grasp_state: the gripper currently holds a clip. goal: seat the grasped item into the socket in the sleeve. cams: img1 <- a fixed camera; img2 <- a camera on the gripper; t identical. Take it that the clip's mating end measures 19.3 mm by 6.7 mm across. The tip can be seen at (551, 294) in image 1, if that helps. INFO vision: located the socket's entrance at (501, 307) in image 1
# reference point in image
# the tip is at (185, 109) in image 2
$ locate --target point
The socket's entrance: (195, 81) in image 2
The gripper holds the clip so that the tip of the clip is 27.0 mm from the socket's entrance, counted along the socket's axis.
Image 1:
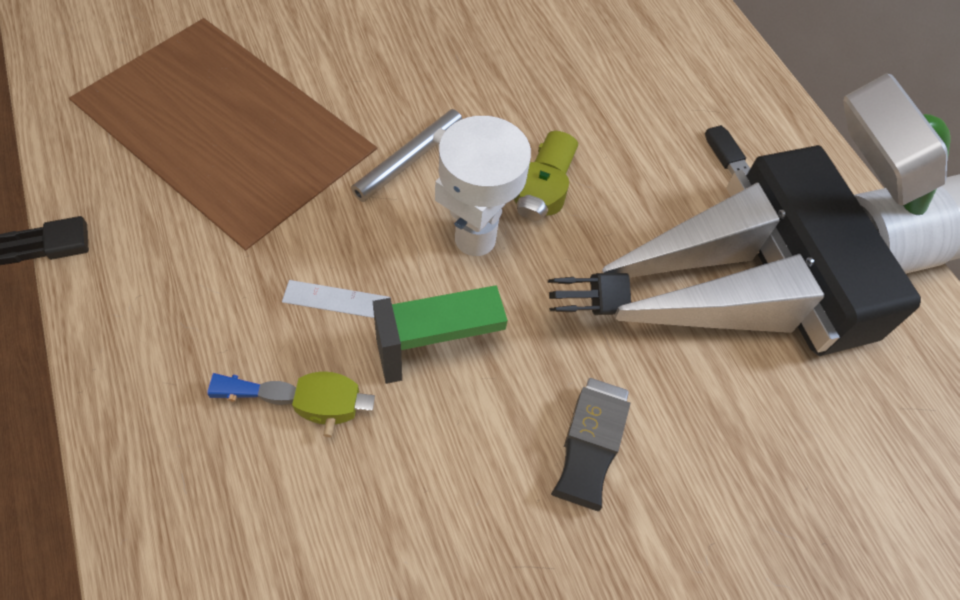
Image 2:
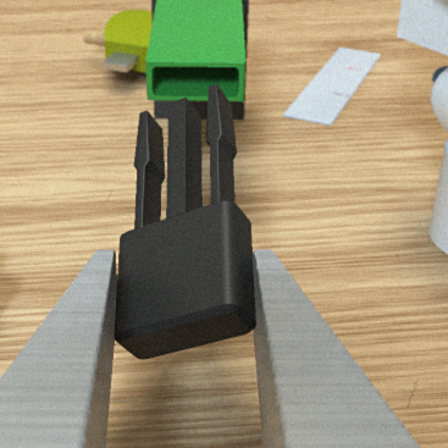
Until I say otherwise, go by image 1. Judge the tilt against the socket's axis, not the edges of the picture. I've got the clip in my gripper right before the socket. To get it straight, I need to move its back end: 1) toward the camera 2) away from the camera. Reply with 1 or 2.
1
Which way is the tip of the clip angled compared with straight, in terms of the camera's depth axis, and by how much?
Toward the camera, 19°
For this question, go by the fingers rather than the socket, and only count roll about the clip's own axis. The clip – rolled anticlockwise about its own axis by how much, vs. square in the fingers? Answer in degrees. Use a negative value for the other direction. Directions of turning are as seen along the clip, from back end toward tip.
28
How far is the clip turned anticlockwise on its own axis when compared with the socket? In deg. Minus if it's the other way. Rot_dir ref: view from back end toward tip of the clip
28
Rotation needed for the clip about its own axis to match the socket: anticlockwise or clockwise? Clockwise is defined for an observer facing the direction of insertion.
clockwise
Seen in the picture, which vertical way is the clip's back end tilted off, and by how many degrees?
Down, 8°
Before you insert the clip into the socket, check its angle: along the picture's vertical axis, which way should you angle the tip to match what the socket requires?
Down
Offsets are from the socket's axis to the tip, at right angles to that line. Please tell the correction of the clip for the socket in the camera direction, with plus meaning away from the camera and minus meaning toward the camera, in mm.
+6.0 mm
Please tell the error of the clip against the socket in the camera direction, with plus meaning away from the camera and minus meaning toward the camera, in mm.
-6.0 mm
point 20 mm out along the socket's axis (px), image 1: (537, 300)
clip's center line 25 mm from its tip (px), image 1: (589, 294)
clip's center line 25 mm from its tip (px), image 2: (184, 209)
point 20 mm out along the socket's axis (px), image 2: (193, 120)
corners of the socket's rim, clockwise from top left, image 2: (151, 66), (239, 67), (238, 97), (152, 95)
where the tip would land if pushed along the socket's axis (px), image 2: (189, 56)
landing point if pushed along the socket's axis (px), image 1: (503, 304)
